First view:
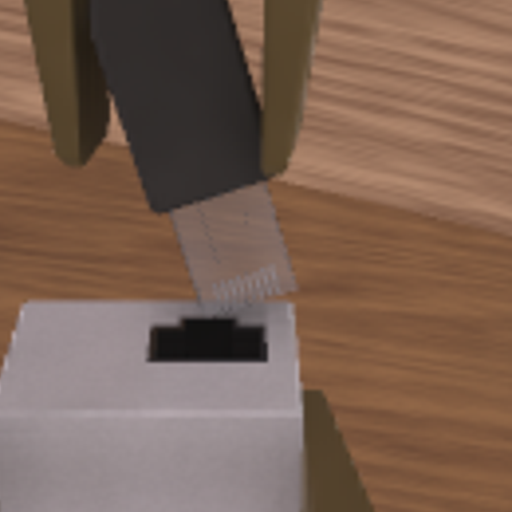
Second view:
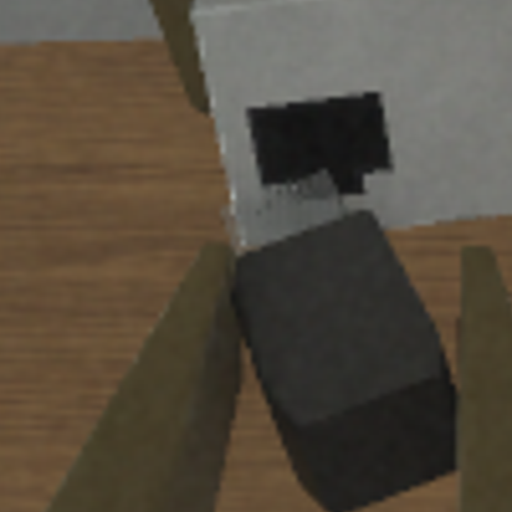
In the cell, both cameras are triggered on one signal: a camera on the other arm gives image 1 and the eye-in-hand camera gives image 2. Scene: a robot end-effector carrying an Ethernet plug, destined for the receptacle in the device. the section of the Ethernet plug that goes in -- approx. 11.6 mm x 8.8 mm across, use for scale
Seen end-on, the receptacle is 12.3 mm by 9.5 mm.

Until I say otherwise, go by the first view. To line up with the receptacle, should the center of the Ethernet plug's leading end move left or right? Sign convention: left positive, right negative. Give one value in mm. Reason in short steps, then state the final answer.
Tip at (248,294), receptacle at (207,343)
Gap along the axis ≈ 3.2 mm
Pushed straight in, it lands at (248,318)
Its miss has a component of 40.9 px right
Scale that way ≈ 8.36 px/mm
Offset = 40.9 / 8.36 = 4.9 mm
Final answer: 4.9
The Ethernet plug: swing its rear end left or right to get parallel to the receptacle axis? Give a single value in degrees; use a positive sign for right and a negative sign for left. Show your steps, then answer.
Tip at (248,294)
30 mm back along its center line: (173,61)
If it were straight, that would be at (249,53)
The difference has a component of 76.1 px left
At about 8.94 px/mm, that's 76.1 / 8.94 = 8.5 mm
Its rear end leans asin(8.5 / 30) = 16° that way, so its tip points right
Final answer: 16
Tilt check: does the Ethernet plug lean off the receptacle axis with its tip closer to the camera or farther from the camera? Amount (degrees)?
closer, 3°
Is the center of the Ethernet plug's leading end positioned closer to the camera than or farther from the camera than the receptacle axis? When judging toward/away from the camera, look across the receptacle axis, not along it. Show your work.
The first view: tip at (248,294), receptacle at (207,343)
The second view: tip at (281,214), receptacle at (320,139)
Let g be the gap along the axis, d the offset away from the first view's camera, and s the offset to the right in the first view
s ≈ 4.9 mm
In the first view it looks 5.8 mm out along the axis: 0.88 g + 0.48 d - 0.01 s = 5.8
In the second view it looks 8.3 mm out along the axis: 0.42 g + 0.85 d + 0.31 s = 8.3
Solving: g = 3.1 mm, d = 6.4 mm
Final answer: farther
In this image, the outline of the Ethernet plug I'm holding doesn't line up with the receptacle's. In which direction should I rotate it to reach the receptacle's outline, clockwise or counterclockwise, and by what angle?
Clockwise, 7°.
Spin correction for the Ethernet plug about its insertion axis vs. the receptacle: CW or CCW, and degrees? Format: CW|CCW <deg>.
CW 7
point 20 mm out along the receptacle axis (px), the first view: (205,183)
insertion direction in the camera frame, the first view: [0.00, 0.88, 0.48]
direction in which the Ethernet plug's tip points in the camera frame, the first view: [0.28, 0.86, 0.43]
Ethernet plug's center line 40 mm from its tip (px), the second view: (377,431)
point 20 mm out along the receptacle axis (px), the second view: (303,231)
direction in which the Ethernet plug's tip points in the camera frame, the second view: [-0.29, -0.41, 0.87]
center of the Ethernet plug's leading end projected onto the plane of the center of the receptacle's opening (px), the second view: (284,200)
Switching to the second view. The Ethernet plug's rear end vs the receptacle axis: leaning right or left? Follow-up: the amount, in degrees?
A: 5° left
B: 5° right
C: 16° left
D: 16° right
D
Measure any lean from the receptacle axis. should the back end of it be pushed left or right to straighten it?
left
